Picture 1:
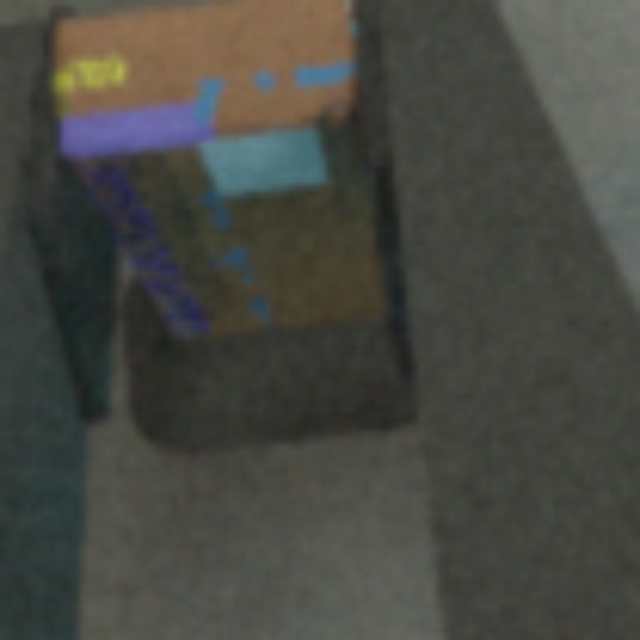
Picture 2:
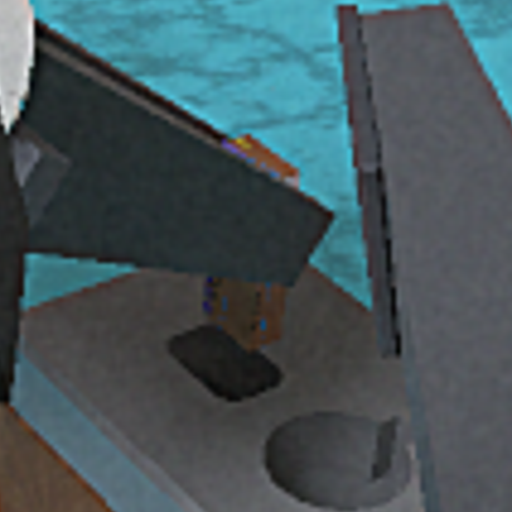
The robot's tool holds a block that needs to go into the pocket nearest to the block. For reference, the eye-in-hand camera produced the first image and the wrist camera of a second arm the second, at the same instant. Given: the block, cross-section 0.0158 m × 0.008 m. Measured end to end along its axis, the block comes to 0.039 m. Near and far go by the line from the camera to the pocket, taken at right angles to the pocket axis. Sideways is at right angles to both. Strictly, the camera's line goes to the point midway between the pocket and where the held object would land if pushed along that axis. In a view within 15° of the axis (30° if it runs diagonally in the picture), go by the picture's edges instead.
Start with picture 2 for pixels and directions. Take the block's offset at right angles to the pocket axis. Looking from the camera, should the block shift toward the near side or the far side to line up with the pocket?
Near side
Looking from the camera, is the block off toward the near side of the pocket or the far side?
Far side
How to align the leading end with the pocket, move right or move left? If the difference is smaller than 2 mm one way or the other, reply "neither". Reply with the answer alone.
Left
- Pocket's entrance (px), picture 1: (282, 337)
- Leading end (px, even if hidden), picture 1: (281, 273)
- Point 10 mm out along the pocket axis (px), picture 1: (267, 301)
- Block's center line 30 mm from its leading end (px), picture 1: (226, 124)
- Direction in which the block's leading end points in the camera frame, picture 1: [0.02, 0.33, 0.94]
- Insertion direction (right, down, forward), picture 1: [0.02, 0.33, 0.94]
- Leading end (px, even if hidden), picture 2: (240, 326)
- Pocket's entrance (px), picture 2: (224, 361)
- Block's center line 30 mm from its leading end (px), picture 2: (254, 196)
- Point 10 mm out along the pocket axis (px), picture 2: (228, 320)
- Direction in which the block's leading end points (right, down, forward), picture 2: [-0.12, 0.84, 0.52]
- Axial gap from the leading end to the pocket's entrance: 8.2 mm
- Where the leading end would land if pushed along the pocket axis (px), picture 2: (237, 359)
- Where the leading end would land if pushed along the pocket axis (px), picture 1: (292, 304)
